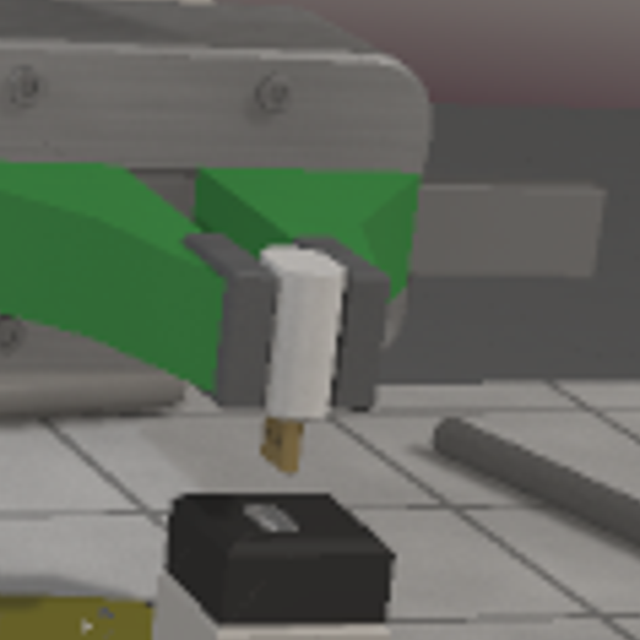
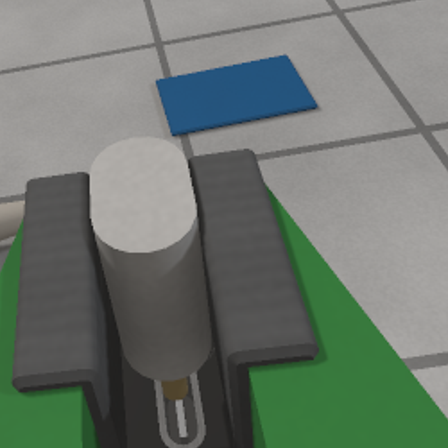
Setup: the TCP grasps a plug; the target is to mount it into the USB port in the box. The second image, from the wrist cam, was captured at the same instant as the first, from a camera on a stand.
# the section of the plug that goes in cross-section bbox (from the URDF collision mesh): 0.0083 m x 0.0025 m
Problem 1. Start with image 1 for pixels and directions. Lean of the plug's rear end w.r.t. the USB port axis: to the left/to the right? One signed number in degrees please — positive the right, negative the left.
0.1
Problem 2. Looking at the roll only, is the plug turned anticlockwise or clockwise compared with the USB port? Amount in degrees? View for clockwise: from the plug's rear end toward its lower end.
0.0 degrees
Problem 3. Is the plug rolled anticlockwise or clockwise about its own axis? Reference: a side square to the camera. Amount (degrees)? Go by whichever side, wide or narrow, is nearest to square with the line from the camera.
Unclear from this view: somewhere between 7.0 degrees clockwise and 30.0 degrees anticlockwise. I'd look again from closer, or from another side.
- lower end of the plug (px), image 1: (278, 463)
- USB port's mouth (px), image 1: (271, 519)
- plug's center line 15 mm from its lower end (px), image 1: (293, 341)
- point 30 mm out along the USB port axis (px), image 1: (300, 273)
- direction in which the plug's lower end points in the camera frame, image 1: [-0.10, 0.90, 0.43]
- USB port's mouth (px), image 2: (178, 401)
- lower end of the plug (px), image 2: (171, 361)
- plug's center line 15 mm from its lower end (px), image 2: (154, 265)
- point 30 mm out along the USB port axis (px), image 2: (143, 206)
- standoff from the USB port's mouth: 0.70 cm
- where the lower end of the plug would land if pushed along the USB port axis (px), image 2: (178, 398)
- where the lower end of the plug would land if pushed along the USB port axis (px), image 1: (272, 519)
